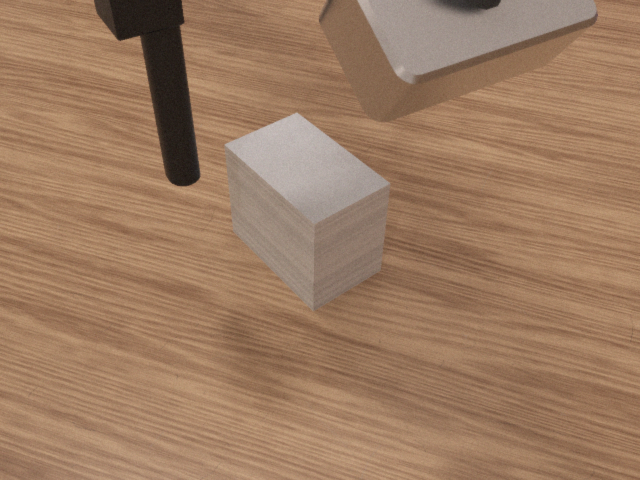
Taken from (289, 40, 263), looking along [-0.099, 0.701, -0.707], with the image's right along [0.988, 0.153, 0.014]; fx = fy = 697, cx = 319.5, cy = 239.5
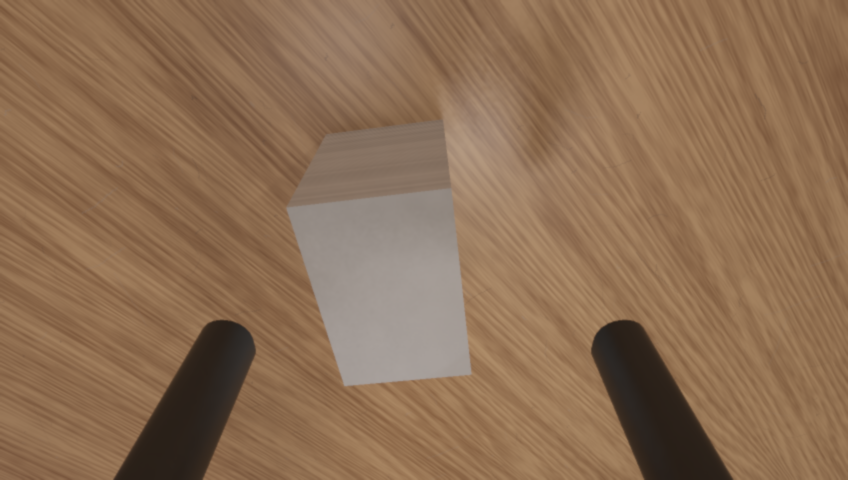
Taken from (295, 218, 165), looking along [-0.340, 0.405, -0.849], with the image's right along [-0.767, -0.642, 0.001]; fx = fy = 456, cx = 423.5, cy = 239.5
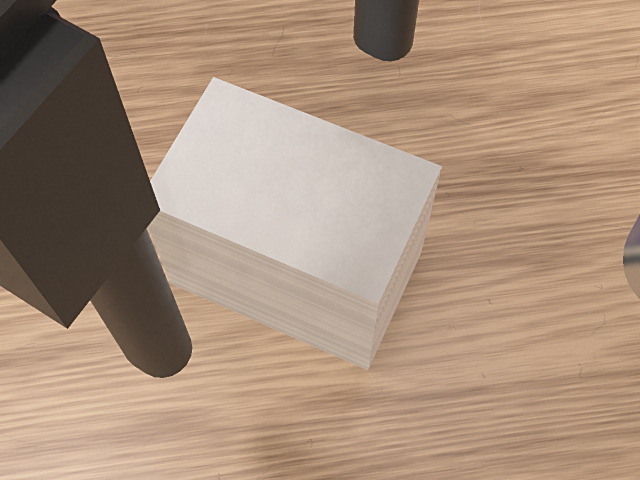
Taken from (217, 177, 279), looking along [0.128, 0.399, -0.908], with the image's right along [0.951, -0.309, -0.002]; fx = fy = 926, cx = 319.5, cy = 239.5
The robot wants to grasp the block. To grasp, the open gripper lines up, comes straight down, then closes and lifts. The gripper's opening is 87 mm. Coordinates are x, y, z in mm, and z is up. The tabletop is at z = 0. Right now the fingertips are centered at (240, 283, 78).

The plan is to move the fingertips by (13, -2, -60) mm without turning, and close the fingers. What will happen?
It's held firmly, and lifts cleanly.
